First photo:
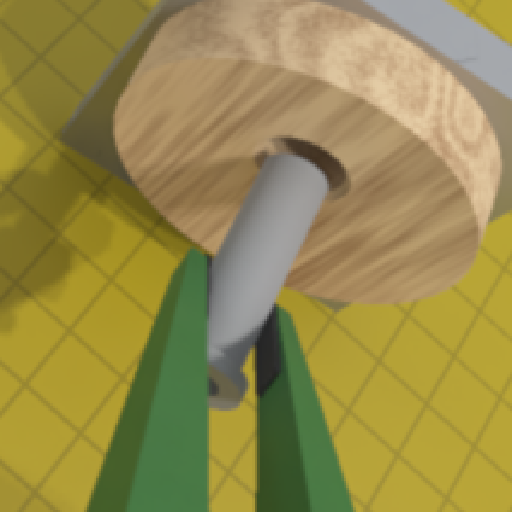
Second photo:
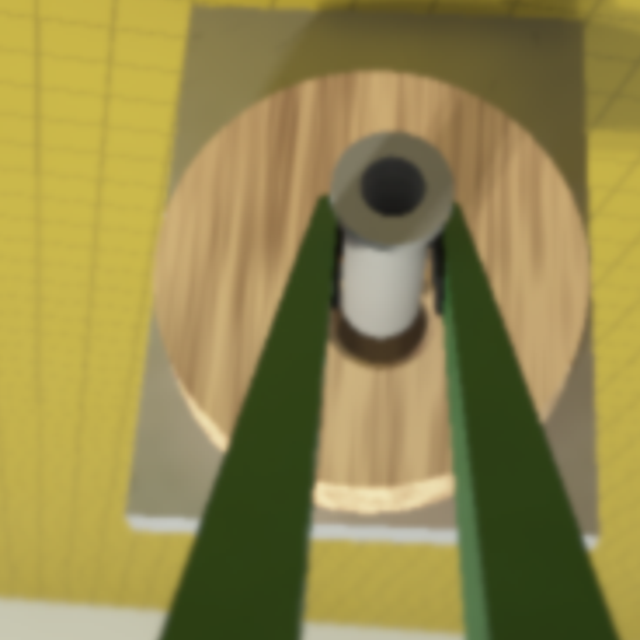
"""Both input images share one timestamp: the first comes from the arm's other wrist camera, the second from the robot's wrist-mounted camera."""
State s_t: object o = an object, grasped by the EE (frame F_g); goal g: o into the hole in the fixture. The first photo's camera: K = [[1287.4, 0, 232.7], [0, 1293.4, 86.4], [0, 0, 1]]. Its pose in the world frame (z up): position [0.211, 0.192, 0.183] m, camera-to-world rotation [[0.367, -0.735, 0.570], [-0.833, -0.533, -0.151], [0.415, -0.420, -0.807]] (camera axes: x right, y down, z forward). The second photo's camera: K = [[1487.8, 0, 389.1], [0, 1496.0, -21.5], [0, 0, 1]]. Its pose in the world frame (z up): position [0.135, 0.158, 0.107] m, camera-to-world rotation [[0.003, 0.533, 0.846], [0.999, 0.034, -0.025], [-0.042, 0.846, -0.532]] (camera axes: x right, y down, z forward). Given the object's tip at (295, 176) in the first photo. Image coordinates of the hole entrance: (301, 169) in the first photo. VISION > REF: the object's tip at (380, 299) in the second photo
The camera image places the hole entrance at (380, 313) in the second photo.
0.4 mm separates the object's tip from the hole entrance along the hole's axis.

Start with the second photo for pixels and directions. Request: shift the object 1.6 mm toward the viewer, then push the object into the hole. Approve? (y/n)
No. Tilt the object's rear end 3° to the left, pivoting on its tip. Then make that move, and push it straight in.

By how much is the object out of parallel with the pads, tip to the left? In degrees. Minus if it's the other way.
0
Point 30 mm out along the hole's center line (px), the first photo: (215, 369)
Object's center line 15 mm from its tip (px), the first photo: (249, 267)
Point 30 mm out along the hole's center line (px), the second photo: (378, 208)
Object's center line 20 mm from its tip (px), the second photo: (387, 231)
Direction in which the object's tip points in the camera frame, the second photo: [-0.04, 0.53, 0.85]
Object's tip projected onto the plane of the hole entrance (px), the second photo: (380, 300)
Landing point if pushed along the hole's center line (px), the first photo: (296, 174)

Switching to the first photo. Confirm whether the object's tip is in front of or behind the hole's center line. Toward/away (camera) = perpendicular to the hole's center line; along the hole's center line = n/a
Behind

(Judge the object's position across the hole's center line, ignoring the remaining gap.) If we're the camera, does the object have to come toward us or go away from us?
toward us

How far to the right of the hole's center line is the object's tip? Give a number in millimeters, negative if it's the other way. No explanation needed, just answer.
-0.4
